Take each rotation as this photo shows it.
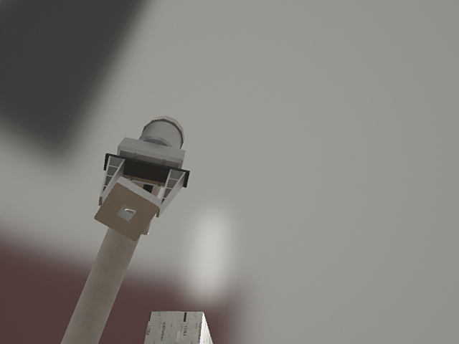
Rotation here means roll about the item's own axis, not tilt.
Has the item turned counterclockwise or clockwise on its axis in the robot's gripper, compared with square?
clockwise
